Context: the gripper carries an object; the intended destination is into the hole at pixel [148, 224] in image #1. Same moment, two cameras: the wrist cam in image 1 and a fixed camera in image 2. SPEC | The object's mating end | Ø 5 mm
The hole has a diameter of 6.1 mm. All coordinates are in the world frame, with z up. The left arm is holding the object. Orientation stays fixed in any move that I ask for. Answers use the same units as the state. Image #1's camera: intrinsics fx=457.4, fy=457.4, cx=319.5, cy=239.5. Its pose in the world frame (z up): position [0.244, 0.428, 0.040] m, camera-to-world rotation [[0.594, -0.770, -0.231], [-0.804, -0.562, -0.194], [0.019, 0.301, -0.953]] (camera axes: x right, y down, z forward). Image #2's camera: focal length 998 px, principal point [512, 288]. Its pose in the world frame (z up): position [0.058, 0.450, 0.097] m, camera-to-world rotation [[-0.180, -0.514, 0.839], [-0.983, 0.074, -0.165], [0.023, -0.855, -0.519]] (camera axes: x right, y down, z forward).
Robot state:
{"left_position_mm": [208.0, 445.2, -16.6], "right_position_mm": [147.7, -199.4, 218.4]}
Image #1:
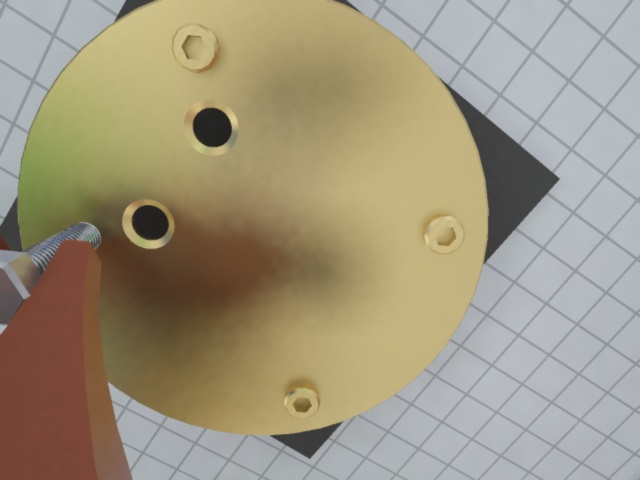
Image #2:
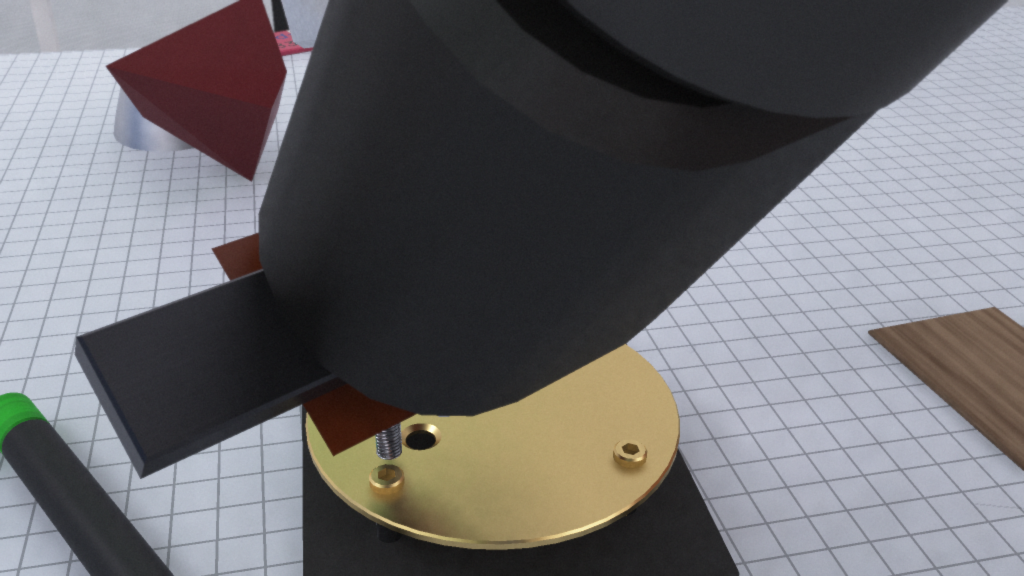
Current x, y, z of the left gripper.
[208.0, 445.2, -16.6]
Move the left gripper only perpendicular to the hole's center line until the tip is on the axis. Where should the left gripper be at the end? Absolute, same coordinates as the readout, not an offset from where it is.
[214.5, 438.6, -16.6]
